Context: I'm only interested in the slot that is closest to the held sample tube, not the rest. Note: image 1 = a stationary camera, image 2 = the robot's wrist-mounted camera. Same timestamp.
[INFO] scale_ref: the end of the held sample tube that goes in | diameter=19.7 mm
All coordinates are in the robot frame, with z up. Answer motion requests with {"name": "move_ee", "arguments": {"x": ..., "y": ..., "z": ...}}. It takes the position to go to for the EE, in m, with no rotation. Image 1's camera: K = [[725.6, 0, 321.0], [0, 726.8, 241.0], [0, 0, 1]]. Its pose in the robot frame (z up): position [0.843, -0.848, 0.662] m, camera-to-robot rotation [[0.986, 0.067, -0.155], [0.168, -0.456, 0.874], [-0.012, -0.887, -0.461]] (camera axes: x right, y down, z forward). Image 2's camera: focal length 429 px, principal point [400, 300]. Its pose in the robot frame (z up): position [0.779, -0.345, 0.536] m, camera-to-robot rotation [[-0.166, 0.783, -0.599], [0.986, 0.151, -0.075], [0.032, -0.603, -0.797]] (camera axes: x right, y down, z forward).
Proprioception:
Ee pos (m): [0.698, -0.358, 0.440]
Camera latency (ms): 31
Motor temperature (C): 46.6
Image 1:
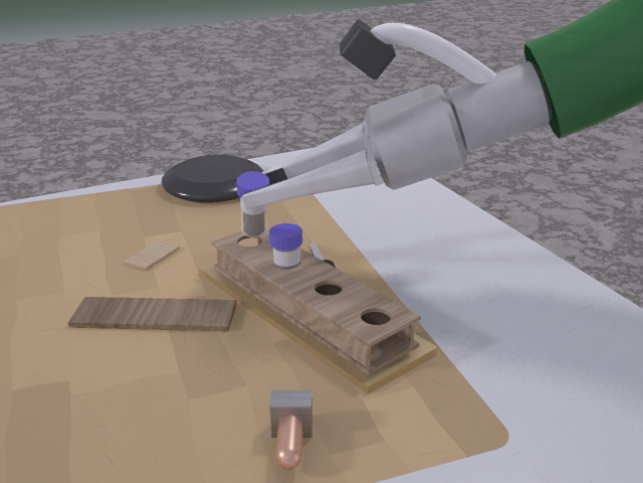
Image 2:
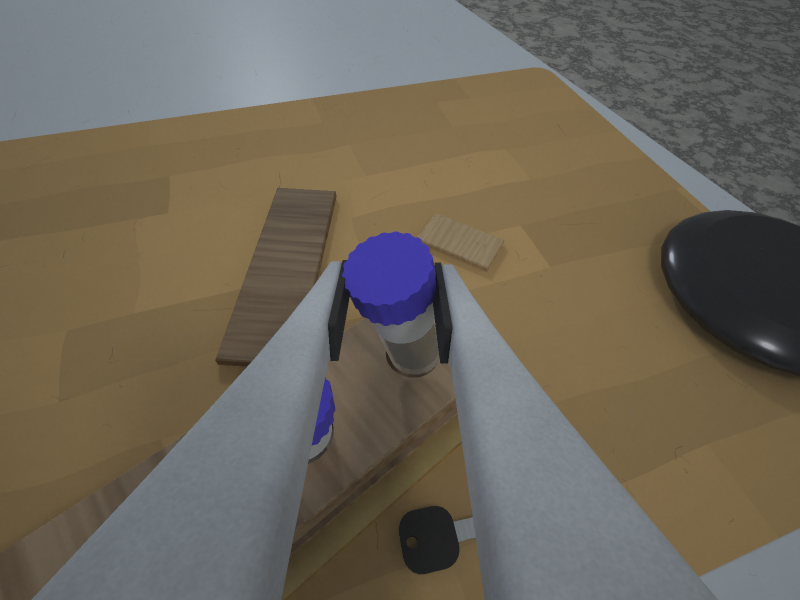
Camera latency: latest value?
31 ms
